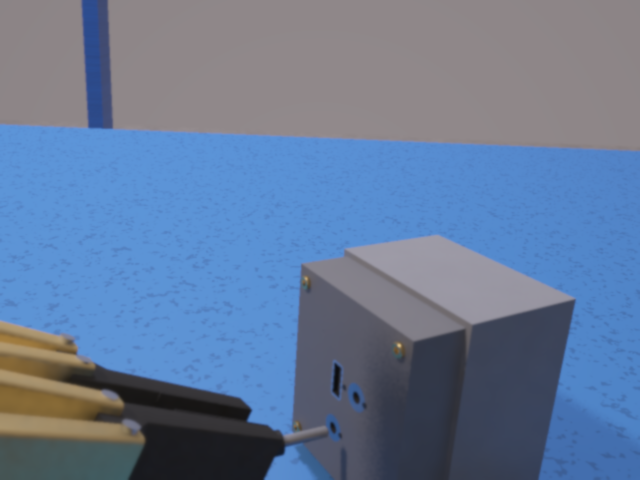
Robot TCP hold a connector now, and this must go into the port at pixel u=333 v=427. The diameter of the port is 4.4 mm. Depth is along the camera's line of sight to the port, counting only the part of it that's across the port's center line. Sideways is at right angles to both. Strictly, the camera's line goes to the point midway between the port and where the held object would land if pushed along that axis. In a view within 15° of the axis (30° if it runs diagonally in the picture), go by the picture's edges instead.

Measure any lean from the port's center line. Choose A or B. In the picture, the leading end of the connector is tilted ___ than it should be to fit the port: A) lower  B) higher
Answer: A
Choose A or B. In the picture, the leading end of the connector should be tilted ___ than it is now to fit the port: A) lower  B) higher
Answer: B
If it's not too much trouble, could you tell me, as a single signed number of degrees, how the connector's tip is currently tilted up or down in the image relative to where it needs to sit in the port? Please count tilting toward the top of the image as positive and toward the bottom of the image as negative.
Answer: -4°
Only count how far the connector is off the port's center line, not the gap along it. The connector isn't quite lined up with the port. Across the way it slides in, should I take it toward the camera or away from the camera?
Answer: away
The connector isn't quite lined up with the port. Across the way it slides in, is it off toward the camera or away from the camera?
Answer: toward
